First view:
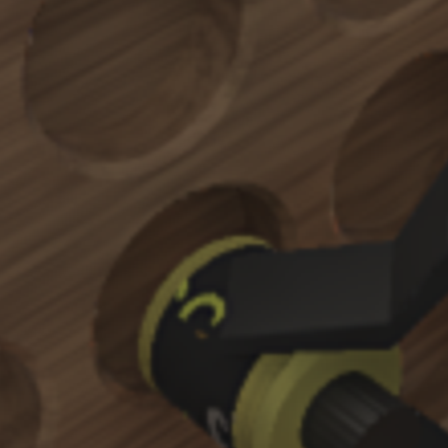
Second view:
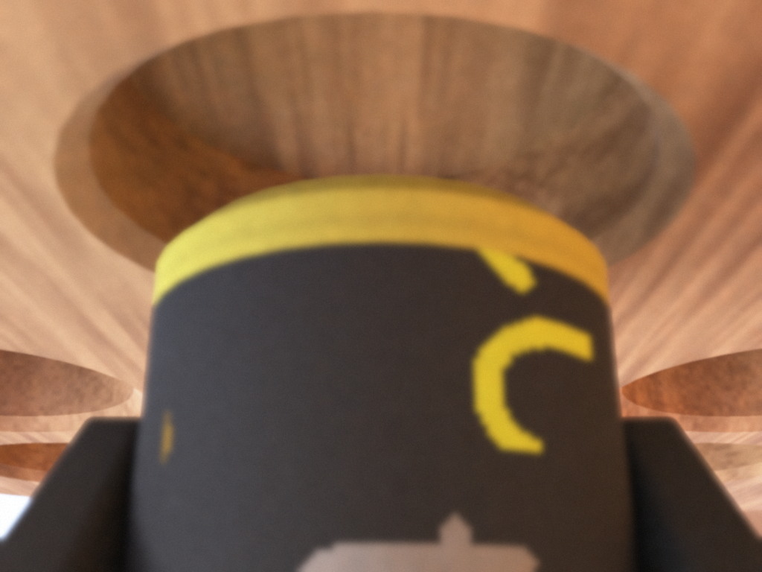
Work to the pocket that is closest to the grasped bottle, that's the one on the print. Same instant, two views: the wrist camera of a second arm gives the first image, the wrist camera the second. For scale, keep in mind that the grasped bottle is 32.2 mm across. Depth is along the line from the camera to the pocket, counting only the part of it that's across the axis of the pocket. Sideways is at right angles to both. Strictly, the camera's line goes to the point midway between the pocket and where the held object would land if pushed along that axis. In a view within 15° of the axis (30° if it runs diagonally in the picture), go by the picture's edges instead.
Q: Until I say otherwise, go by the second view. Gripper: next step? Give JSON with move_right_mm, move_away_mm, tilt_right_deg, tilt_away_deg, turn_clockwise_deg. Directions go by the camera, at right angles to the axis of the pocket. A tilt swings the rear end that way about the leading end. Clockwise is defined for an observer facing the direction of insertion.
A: {"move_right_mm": -0.5, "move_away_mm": -1.2, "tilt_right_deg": 0, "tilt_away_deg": 0, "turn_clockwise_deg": 0}
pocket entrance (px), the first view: (198,297)
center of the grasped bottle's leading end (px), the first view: (207,313)
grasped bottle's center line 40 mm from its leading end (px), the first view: (356,428)
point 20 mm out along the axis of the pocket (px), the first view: (269,352)
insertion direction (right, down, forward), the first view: [-0.67, -0.46, 0.59]
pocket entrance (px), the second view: (375,211)
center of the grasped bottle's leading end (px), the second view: (381,267)
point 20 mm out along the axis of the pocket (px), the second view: (374,483)
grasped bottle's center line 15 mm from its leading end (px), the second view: (381,471)
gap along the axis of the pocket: 4.0 mm
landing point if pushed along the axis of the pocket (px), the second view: (381,218)
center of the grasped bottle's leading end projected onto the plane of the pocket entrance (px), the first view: (193,302)
